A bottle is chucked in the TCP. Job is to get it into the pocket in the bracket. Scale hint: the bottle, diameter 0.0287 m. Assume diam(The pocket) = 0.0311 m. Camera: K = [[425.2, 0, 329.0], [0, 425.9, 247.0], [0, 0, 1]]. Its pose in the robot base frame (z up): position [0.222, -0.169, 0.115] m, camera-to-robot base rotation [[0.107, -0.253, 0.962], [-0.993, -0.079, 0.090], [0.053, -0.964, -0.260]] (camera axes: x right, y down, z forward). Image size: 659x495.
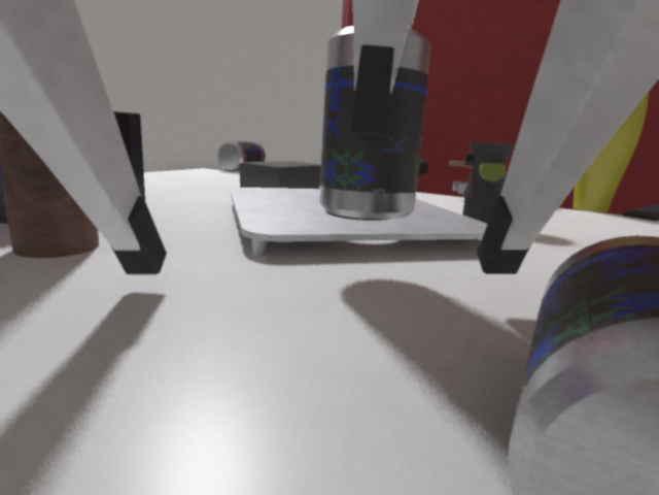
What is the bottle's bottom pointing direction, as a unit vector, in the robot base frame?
[-0.04, 0.00, -1.00]
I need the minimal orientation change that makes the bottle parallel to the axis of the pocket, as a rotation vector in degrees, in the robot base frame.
[0, -2, 0]
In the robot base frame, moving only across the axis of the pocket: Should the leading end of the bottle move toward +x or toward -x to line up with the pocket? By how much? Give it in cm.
Hard to tell from this view: somewhere between 5.30 cm +x and 6.50 cm +x. A closer look or another angle would help.
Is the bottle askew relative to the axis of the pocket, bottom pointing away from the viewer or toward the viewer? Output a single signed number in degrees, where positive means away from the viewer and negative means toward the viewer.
-2
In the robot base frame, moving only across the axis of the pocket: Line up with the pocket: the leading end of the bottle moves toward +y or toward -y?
+y
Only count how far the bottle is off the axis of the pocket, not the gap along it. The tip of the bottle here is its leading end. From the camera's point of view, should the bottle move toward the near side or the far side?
Toward the far side.
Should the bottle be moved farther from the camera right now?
Yes
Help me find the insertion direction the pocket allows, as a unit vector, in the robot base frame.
[0.00, 0.00, -1.00]
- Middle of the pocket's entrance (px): [360, 213]
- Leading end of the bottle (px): [365, 212]
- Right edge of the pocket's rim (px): [395, 215]
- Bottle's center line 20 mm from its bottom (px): [371, 144]
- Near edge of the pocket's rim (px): [359, 220]
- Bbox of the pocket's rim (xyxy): [325, 207, 395, 220]
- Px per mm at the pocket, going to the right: 2.3
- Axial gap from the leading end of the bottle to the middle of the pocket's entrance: 1.10 cm
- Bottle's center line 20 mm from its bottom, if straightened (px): [371, 144]
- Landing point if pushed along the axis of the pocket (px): [363, 247]
